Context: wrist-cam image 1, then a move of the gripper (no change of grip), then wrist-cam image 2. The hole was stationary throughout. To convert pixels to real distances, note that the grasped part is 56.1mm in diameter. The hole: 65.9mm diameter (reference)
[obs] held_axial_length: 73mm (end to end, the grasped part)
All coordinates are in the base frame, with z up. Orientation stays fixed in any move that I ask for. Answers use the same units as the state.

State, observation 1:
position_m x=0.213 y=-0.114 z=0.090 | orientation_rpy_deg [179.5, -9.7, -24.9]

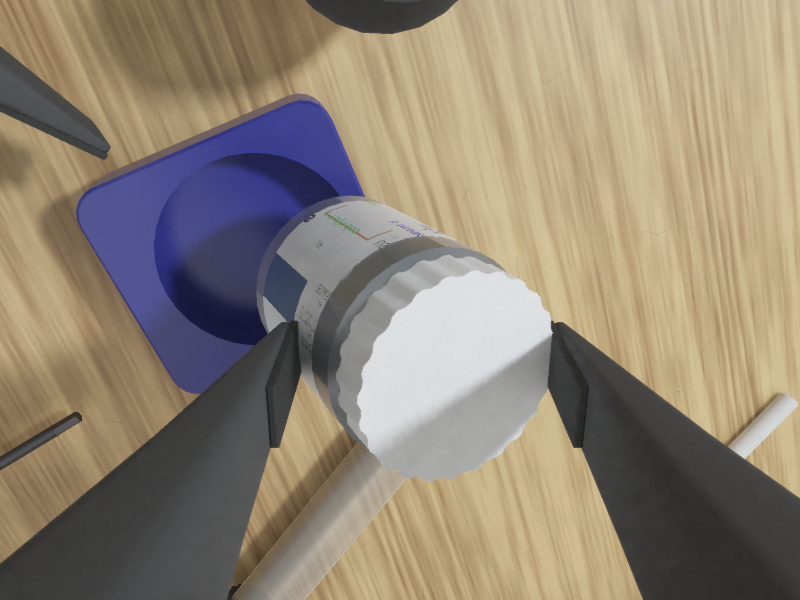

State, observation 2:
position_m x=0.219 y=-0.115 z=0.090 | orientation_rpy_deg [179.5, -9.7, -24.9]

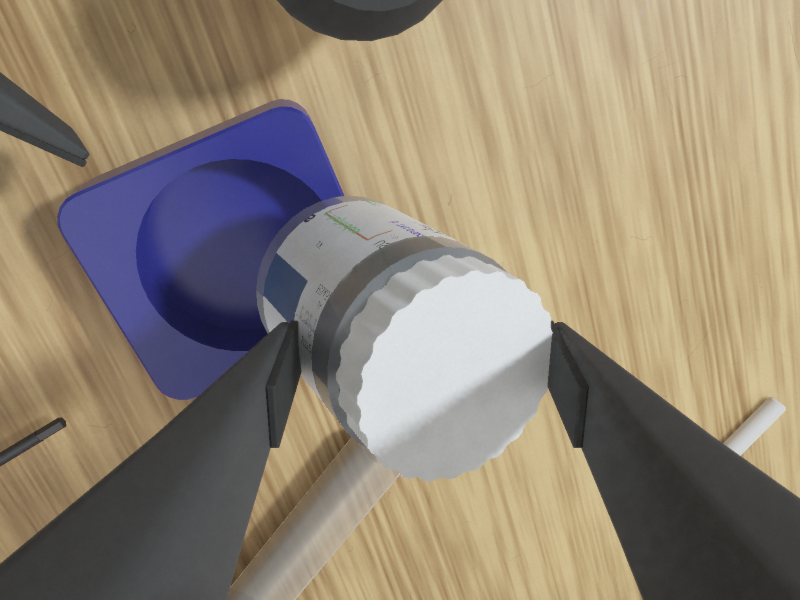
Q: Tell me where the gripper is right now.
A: x=0.219 y=-0.115 z=0.090
